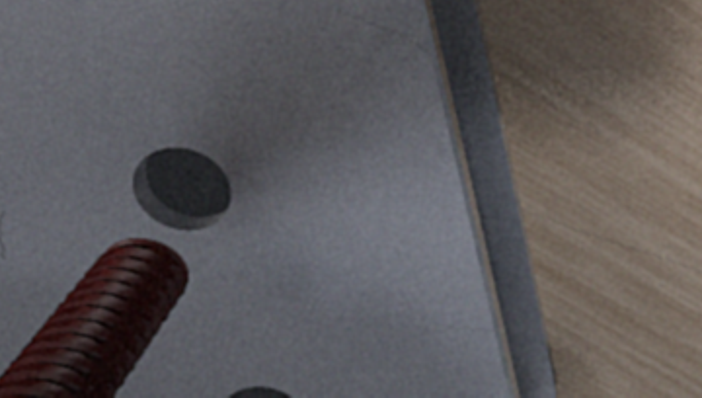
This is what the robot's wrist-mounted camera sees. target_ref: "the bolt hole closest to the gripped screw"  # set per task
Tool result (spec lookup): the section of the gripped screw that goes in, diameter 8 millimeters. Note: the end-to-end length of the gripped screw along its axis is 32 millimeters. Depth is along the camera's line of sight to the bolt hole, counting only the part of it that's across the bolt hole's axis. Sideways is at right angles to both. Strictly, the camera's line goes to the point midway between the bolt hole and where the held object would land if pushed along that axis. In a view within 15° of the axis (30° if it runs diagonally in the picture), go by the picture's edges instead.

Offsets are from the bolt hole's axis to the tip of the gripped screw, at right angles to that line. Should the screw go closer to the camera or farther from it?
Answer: Closer

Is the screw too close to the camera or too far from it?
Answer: Too far

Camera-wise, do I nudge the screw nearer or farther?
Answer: nearer

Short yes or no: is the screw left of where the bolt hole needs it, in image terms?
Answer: No

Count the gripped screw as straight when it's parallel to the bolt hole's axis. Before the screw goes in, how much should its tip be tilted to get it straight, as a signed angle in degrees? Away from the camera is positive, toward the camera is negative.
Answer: +2°

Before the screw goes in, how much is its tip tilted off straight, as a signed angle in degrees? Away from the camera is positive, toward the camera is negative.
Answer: -2°

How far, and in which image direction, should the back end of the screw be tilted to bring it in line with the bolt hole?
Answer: 4° to the left

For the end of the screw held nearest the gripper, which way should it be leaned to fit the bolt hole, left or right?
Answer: left

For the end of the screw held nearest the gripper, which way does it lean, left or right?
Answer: right
